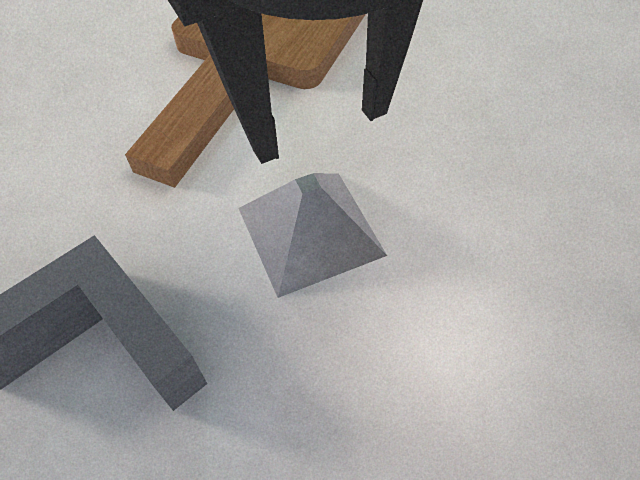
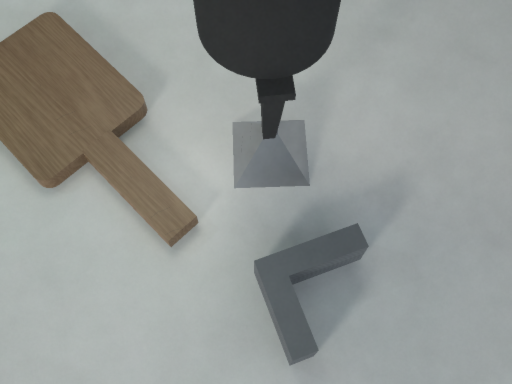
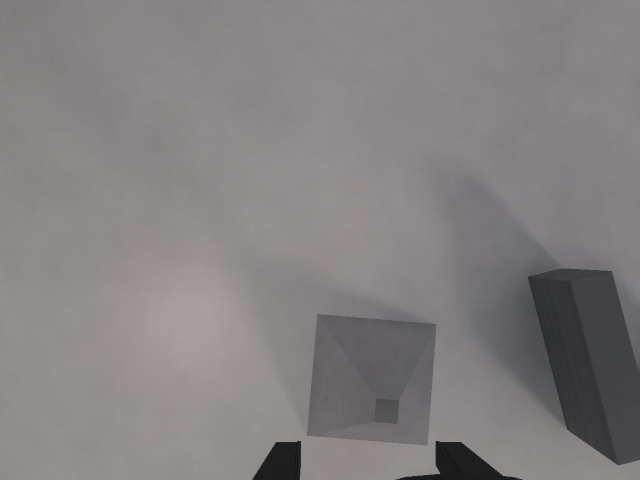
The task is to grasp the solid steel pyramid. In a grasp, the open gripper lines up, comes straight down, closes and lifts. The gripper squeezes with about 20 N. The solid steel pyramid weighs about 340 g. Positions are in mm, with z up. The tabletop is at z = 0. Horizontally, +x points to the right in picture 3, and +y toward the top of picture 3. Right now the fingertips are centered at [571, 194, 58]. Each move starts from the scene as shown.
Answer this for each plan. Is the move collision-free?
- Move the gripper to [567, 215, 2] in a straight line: No.
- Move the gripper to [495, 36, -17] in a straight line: No.
